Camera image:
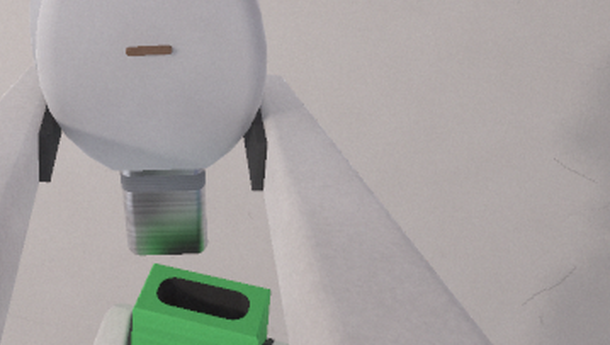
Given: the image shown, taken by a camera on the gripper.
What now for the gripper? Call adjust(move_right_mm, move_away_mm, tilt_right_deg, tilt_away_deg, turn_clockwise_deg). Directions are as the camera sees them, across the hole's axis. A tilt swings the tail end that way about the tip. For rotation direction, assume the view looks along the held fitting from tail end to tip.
adjust(6.3, -5.9, 4, 7, 16)

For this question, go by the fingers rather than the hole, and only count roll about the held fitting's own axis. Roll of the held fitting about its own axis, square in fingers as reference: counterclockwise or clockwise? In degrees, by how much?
0°
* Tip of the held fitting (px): [167, 244]
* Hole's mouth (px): [202, 297]
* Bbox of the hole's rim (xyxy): [156, 277, 250, 319]
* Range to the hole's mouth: 15.2 cm
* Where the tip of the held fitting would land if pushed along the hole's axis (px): [167, 271]
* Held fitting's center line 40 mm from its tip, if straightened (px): [173, 36]
